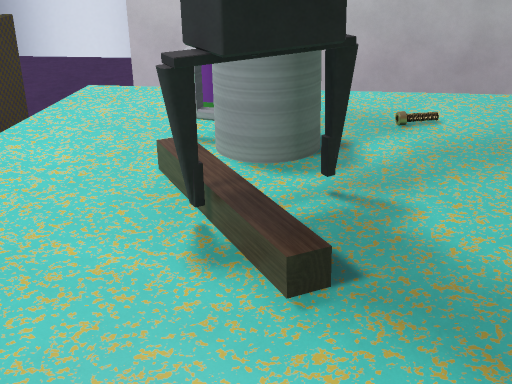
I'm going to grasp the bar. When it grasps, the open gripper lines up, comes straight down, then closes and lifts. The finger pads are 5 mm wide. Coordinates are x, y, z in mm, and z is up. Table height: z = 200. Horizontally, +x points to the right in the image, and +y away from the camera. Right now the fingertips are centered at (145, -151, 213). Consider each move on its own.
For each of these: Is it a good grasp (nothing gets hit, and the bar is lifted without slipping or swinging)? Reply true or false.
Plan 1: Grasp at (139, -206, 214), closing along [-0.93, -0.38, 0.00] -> true
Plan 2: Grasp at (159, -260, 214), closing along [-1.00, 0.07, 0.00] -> false
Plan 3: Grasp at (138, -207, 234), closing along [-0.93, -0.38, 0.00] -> false
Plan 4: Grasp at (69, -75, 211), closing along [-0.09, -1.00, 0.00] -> false
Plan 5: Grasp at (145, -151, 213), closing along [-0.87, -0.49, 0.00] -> true
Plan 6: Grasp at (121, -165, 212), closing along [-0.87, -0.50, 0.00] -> true
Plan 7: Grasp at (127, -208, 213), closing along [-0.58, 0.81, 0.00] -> false
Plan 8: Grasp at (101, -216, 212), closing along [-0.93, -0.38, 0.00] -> false
